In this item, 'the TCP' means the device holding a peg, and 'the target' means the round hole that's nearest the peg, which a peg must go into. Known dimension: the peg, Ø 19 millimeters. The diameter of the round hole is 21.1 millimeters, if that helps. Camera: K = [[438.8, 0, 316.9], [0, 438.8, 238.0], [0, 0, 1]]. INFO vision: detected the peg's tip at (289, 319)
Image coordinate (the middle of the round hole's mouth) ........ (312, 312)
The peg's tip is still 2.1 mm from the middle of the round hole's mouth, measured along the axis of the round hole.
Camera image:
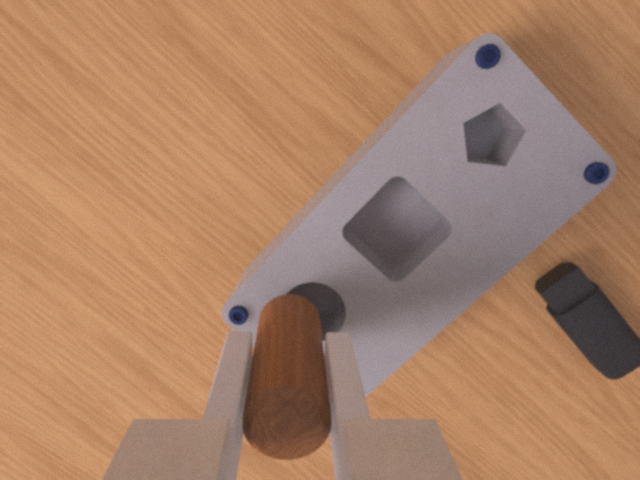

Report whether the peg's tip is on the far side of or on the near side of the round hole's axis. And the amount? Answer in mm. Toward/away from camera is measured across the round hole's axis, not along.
3 mm to the far side

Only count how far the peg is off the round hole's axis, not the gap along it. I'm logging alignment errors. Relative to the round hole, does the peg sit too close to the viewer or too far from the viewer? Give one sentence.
It sits too far from the viewer.

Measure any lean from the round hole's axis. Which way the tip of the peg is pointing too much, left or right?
It points too much to the left.

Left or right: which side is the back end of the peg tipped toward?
Right
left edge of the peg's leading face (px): (266, 316)
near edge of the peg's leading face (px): (293, 297)
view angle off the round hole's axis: 26 degrees
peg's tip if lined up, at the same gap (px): (312, 315)
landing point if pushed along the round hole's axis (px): (290, 316)
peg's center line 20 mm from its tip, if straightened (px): (281, 352)
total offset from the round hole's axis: 7 mm
